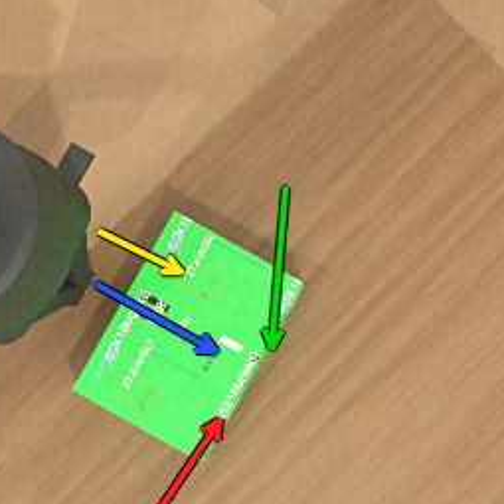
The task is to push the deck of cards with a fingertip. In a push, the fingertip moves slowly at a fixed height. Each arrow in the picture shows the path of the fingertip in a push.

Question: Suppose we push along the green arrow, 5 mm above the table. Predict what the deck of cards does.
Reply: It slides, and turns clockwise by about 30° (seen from above).
